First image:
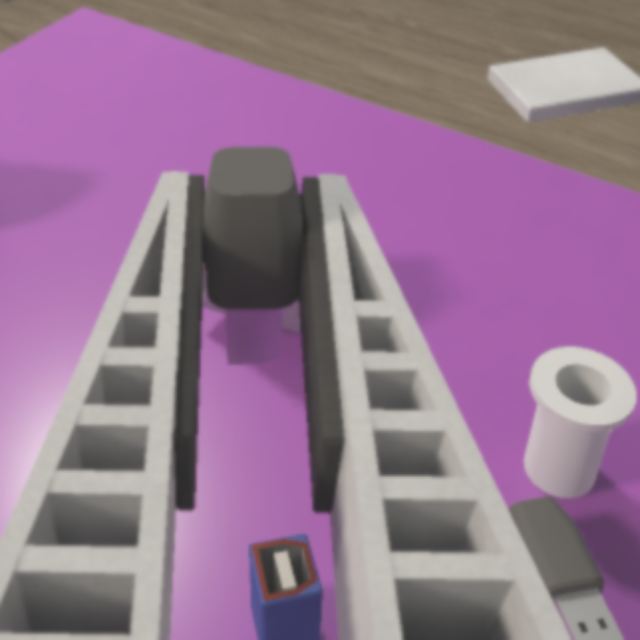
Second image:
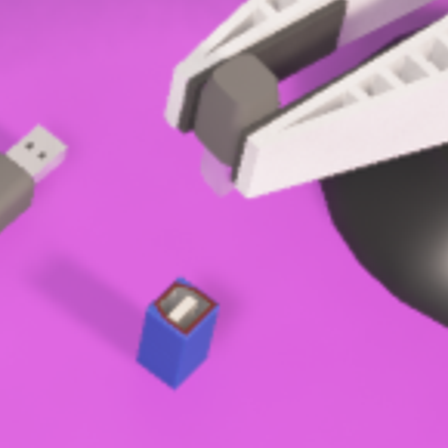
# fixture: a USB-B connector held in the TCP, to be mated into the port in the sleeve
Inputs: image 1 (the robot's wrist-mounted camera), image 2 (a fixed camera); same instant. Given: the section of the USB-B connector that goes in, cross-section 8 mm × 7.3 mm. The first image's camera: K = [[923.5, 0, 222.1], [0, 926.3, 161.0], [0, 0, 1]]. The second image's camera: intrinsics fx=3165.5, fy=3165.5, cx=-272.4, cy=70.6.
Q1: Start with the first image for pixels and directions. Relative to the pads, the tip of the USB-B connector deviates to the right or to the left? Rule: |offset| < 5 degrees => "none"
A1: none
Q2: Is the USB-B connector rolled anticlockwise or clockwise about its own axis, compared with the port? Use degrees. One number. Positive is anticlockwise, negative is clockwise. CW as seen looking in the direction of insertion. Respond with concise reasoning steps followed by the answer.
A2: Across its tip, its midline runs from [227, 343] to [280, 342]
Matched to the port, that would run from [228, 347] to [279, 338]
So it's rolled about 11° clockwise
Answer: -11
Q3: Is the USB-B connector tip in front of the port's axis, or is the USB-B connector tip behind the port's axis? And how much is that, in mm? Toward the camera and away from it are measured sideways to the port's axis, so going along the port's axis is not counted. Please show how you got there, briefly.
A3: The first image: tip at [254, 343], port at [284, 566]
The second image: tip at [223, 174], port at [183, 306]
Let g be the gap along the axis, d the offset away from the first image's camera, and s the offset to the right in the first image
s ≈ -4.3 mm
In the first image it looks 28.1 mm out along the axis: 0.51 g + 0.86 d + 0.02 s = 28.1
In the second image it looks 25.5 mm out along the axis: 0.54 g - 0.63 d + 0.55 s = 25.5
Solving: g = 53.1 mm, d = 1.3 mm
Answer: 1.3 mm behind
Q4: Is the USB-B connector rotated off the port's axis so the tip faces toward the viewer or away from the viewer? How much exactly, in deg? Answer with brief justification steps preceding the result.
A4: If it were straight, the USB-B connector would be seen about 43° from end-on
It's seen about 42° from end-on
Its back end leans 43 - 42 = 1° toward the viewer, so its tip points away from the viewer
Answer: 1 degree away
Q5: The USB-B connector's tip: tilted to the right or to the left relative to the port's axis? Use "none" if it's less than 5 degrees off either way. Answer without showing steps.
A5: none
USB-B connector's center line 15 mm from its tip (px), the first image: [252, 262]
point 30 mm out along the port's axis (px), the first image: [285, 456]
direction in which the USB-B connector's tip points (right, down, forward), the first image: [0.03, 0.80, 0.59]
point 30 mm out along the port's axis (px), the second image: [201, 223]
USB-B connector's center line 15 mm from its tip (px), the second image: [234, 127]
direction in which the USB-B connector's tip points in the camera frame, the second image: [0.00, 0.60, 0.80]
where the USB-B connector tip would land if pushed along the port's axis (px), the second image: [190, 325]
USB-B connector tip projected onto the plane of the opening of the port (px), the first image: [259, 558]
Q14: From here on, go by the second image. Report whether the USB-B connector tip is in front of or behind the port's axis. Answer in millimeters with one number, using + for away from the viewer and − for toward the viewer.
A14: -4.0
